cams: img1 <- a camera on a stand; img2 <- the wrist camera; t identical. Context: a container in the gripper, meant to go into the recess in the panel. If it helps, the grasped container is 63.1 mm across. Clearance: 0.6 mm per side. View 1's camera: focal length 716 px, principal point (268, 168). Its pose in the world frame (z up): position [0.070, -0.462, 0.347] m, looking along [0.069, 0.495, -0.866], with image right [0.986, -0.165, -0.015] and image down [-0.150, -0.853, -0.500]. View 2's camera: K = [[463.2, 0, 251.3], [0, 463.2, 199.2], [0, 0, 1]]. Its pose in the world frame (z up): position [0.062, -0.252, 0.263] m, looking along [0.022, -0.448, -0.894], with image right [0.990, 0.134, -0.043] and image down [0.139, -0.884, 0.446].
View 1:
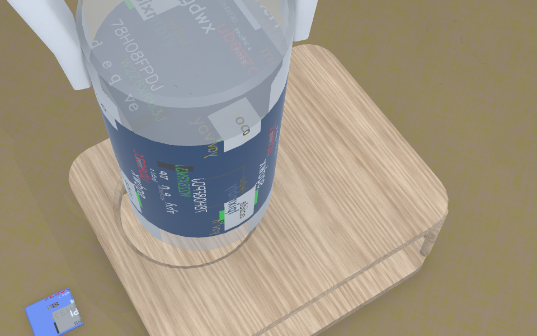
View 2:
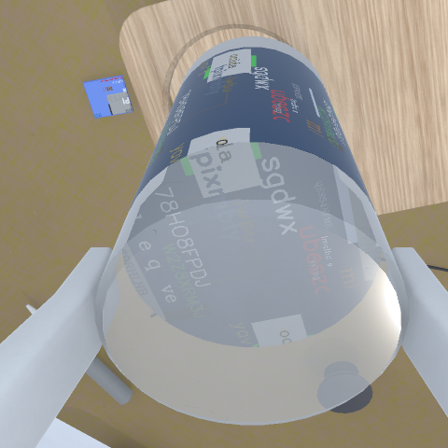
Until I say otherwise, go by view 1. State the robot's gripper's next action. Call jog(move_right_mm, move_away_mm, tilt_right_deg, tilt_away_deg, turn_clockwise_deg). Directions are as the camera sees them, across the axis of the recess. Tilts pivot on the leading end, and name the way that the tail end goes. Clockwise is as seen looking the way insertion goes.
jog(-6.5, -0.3, -3, 5, 0)
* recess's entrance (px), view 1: (188, 197)
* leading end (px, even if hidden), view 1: (200, 184)
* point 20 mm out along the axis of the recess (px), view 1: (183, 176)
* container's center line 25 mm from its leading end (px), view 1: (198, 159)
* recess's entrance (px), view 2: (238, 105)
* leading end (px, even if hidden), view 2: (252, 111)
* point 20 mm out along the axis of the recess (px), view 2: (235, 118)
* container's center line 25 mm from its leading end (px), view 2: (252, 136)
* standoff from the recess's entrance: 9.4 mm
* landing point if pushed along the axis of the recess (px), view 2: (253, 106)
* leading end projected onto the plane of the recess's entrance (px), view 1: (202, 194)
